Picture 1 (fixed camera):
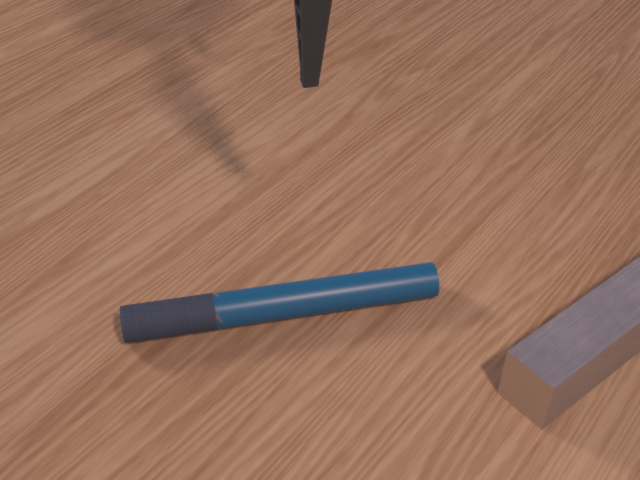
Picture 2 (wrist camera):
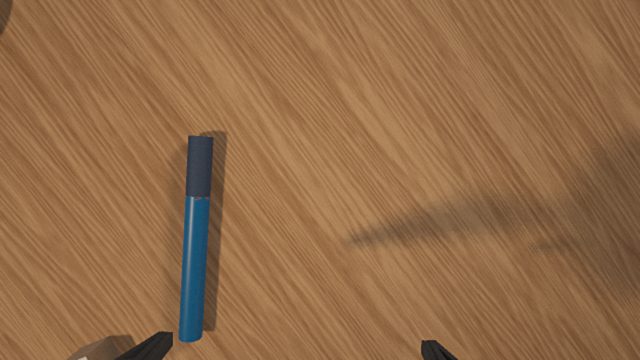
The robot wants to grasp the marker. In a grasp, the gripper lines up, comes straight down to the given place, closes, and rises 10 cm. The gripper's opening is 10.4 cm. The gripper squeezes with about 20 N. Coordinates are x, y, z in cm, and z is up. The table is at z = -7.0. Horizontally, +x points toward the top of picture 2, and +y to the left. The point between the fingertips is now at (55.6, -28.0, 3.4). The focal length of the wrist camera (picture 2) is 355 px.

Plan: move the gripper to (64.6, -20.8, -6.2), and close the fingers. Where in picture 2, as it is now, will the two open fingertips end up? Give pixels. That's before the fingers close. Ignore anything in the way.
(121, 134) and (276, 138)

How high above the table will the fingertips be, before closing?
0.8 cm

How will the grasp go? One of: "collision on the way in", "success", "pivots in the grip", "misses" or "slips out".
success
